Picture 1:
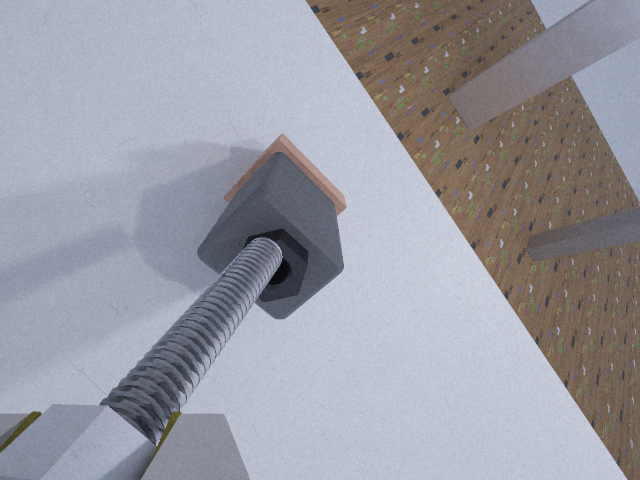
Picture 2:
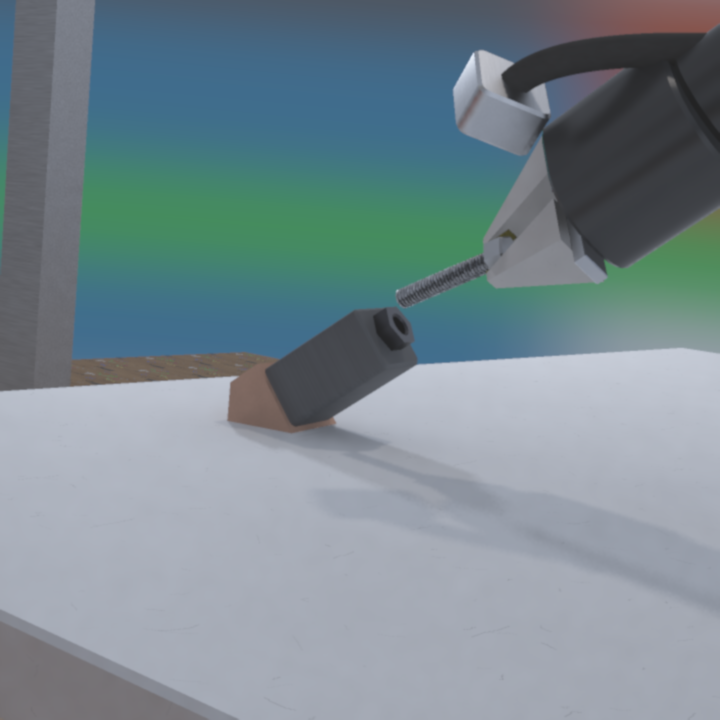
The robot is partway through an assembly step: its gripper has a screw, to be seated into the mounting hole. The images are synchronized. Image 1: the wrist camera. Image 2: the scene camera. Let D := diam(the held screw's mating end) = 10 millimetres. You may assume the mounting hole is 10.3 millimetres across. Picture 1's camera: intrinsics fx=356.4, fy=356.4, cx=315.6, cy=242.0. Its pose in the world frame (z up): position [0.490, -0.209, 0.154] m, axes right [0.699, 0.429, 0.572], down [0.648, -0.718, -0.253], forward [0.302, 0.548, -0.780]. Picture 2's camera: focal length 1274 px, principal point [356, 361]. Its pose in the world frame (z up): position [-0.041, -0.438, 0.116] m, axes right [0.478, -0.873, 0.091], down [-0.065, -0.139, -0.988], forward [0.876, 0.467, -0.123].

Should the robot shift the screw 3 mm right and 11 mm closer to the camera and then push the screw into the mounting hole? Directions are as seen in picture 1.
No. That move goes the wrong way. Tilt the screw's rear end 13° right and 5° closer to the camera, pivoting on its tip. Move the screw 3 mm right and 11 mm farther from the camera. Then guide it straight in.
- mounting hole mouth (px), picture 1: [271, 272]
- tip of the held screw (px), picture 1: [265, 253]
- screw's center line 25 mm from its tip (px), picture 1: [220, 309]
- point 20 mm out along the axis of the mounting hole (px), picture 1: [262, 311]
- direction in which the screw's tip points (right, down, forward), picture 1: [0.24, -0.43, 0.87]
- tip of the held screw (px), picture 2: [401, 299]
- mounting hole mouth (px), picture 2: [400, 324]
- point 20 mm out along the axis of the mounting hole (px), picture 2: [432, 303]
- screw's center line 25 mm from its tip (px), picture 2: [442, 281]
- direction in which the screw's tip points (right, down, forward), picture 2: [-0.74, 0.30, 0.60]
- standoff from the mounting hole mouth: 11 mm
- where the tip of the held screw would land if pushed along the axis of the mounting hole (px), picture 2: [385, 310]
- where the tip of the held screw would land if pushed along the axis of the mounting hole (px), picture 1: [270, 237]
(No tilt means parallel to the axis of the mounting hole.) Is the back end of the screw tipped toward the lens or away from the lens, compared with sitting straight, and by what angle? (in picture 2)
Toward the lens, 11°
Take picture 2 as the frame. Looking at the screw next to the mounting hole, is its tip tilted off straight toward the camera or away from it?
Its tip is tilted off away from the camera.
